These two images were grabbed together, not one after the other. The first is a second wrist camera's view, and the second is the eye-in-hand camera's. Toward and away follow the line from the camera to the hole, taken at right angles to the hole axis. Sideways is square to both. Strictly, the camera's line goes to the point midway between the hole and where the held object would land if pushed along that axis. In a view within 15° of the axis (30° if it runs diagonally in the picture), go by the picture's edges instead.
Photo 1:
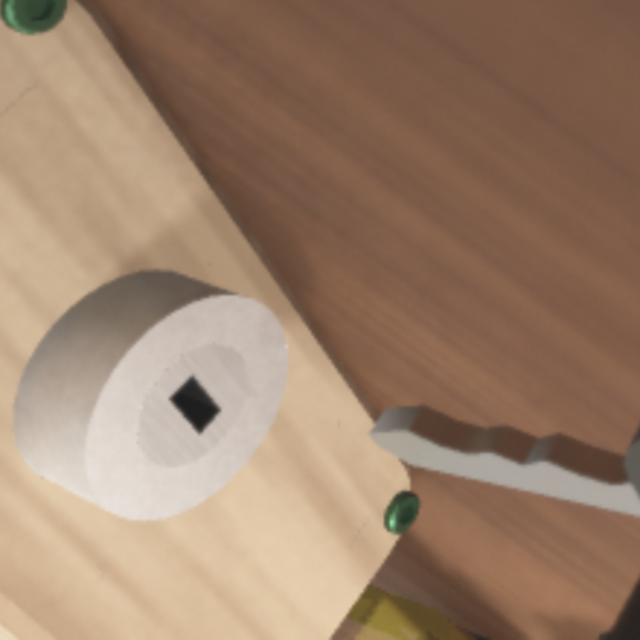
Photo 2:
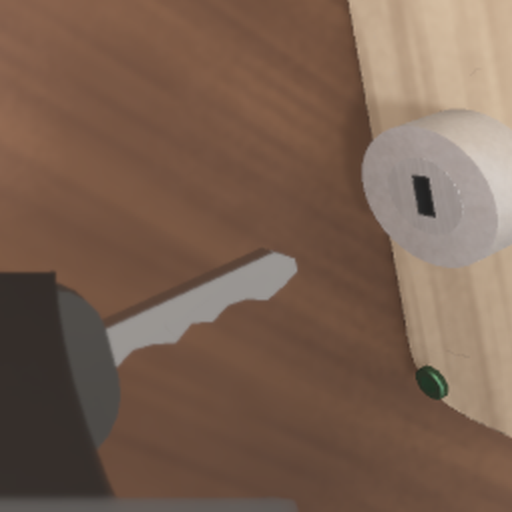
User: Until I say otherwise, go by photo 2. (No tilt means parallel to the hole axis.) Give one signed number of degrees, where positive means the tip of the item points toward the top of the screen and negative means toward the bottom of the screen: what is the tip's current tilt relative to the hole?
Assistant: 2

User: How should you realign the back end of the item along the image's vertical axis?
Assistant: Tilt it up

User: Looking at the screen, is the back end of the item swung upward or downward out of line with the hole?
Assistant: downward

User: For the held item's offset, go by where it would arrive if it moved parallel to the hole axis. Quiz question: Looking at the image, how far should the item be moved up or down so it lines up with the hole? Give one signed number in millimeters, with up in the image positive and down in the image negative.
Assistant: +1.3 mm

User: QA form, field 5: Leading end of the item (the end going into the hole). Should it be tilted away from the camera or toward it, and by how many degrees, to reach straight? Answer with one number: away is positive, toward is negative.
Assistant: 7°

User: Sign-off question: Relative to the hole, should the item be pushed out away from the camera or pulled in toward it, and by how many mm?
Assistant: In toward the camera, 4.5 mm

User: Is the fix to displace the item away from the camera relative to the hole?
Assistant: No

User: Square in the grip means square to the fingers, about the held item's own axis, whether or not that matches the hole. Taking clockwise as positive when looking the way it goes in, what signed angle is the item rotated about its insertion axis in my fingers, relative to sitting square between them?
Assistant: -18°

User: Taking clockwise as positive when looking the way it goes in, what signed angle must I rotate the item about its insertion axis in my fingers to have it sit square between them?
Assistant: 18°
